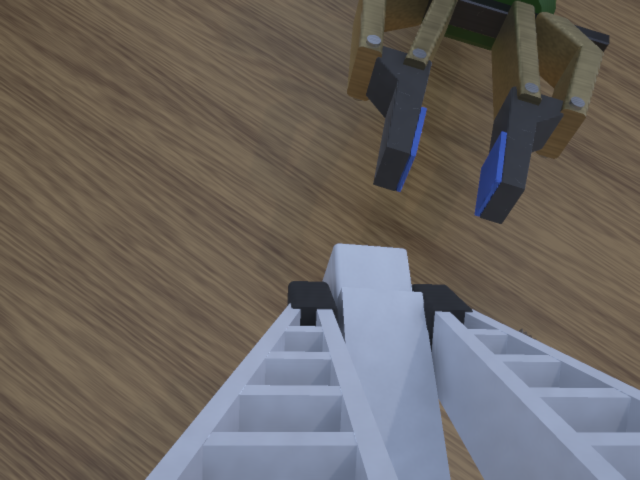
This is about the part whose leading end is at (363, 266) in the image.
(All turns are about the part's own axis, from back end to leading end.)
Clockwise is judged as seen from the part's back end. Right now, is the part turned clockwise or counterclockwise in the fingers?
Clockwise

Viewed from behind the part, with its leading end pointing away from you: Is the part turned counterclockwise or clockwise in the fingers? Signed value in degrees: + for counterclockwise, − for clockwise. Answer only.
-5

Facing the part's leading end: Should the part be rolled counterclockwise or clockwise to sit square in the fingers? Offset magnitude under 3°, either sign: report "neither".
Clockwise
